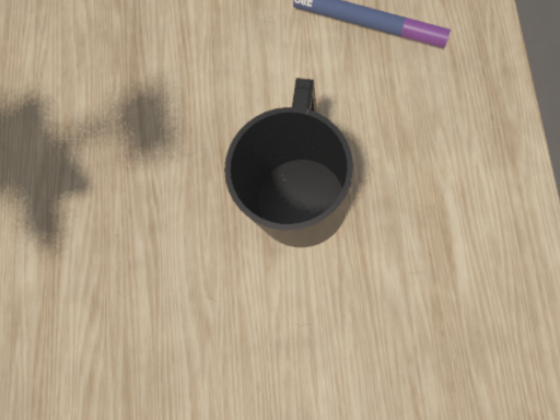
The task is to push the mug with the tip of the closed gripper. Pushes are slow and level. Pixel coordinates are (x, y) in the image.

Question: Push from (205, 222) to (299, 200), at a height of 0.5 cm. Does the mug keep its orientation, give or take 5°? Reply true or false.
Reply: false
